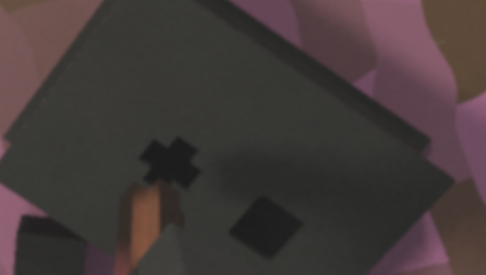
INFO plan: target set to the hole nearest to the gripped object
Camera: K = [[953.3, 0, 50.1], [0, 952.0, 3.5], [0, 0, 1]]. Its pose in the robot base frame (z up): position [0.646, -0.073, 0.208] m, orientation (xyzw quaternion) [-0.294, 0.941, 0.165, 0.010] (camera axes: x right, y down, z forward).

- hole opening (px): [170, 165]
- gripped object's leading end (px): [151, 205]
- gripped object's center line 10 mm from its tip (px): [151, 234]
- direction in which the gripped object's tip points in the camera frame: [0.10, -0.35, 0.93]
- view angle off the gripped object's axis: 33 degrees
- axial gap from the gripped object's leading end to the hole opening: 17.7 mm
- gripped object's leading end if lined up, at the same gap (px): [171, 207]
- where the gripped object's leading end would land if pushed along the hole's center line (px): [152, 164]
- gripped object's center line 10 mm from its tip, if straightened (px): [150, 232]
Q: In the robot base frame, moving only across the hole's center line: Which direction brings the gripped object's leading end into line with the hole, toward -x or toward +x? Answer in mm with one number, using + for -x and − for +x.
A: 3.3
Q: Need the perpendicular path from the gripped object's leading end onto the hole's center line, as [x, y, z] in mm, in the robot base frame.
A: [-3.3, -2.1, 0.0]
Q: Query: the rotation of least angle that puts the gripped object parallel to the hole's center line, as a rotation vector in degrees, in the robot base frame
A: [2, 2, 0]
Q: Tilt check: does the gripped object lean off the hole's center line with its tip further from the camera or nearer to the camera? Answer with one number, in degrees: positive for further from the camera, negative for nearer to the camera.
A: -3
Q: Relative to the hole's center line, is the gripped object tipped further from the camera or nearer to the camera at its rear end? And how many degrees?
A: further, 3 degrees
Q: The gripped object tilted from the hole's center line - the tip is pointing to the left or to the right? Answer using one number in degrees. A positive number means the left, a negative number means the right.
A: 1
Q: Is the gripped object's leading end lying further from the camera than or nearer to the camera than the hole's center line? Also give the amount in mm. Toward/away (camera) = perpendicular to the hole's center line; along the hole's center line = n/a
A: nearer, 0.2 mm
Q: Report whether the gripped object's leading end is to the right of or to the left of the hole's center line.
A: left
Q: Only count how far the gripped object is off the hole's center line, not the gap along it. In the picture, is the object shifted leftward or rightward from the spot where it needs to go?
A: It's shifted leftward.
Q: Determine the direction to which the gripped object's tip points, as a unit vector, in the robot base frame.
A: [0.04, -0.03, -1.00]
